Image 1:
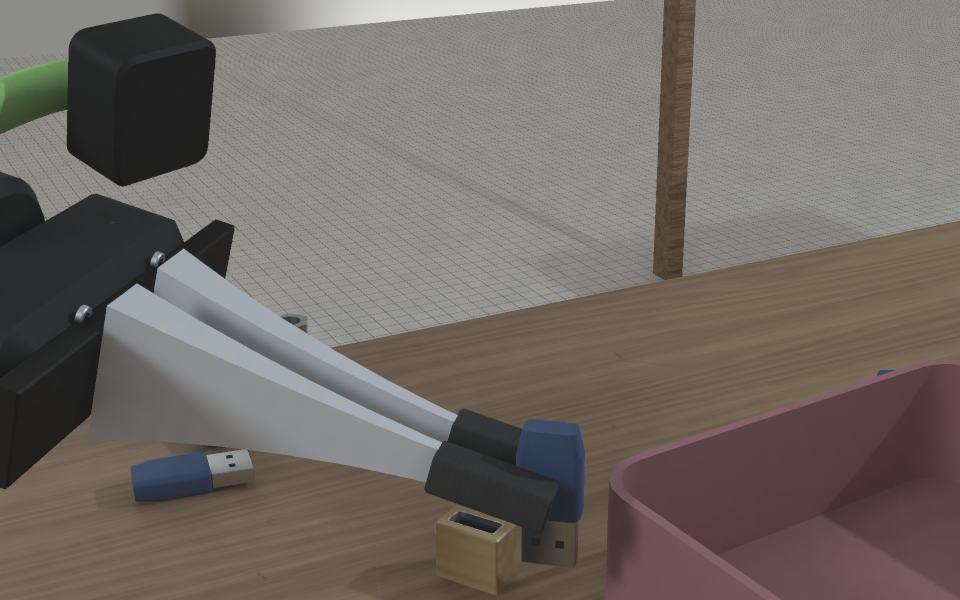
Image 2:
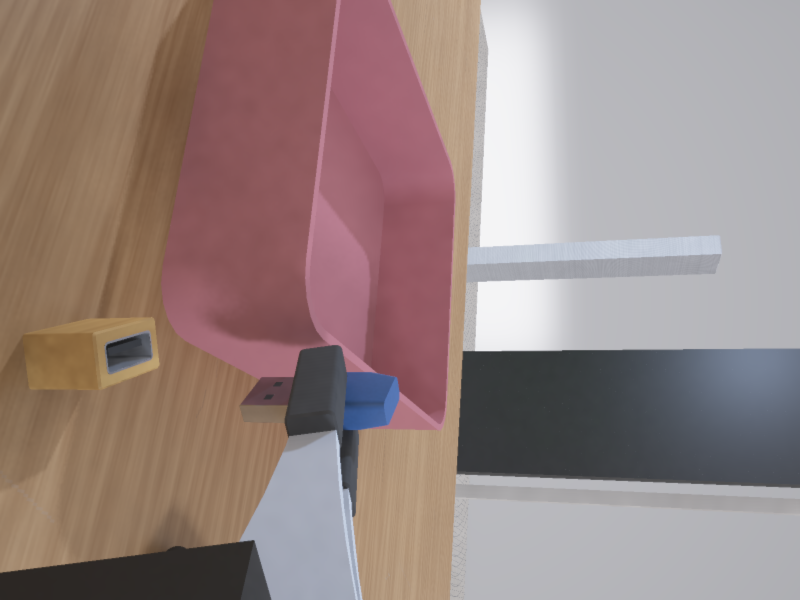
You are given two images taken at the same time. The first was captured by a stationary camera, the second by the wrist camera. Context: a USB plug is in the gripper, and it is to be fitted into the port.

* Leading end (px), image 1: [549, 560]
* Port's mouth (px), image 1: [475, 522]
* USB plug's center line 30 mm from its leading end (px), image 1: [550, 438]
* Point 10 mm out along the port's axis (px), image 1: [475, 486]
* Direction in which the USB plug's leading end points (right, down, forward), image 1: [0.01, 0.93, 0.37]
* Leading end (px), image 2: [252, 398]
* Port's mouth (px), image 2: [129, 351]
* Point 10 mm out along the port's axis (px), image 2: [177, 351]
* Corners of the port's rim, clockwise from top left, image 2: [105, 344], [149, 331], [151, 357], [108, 373]
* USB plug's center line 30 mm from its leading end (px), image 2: [380, 400]
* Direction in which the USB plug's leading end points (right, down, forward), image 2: [-0.96, 0.03, 0.27]
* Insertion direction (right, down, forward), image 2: [-0.96, 0.03, 0.27]
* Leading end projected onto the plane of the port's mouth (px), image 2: [219, 398]
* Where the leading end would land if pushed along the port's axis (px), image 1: [549, 591]
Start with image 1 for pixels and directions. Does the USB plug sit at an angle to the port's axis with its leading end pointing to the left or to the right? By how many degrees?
0°
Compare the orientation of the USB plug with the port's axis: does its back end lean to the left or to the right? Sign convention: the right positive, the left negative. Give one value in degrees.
0
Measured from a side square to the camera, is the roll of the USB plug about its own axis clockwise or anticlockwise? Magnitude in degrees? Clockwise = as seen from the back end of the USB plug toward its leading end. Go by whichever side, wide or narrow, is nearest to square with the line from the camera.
Clockwise, 11°
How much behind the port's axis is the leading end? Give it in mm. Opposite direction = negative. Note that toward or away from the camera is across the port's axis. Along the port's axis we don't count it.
-29.4
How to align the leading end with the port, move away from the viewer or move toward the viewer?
Away
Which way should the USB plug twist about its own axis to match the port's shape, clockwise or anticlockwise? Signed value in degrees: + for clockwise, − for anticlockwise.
17
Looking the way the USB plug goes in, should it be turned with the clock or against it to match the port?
With it
